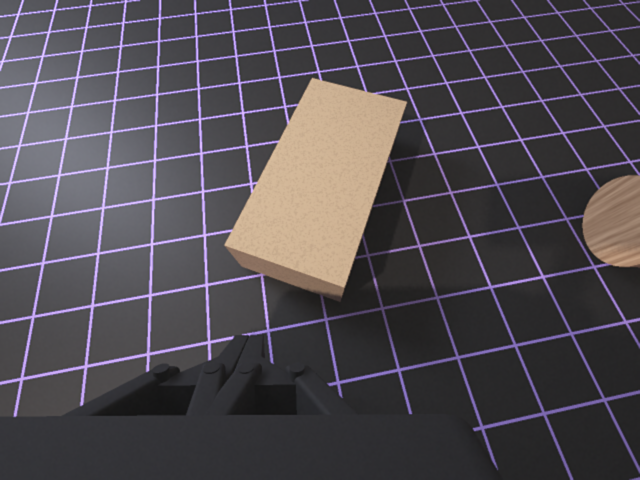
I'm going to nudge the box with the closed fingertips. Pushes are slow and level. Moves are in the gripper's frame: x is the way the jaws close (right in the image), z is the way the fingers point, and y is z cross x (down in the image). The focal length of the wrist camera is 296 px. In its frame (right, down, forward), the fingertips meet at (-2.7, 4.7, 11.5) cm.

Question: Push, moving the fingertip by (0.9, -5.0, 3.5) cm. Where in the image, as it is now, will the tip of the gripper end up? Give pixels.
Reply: (281, 221)

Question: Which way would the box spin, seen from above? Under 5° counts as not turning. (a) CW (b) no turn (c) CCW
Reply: a
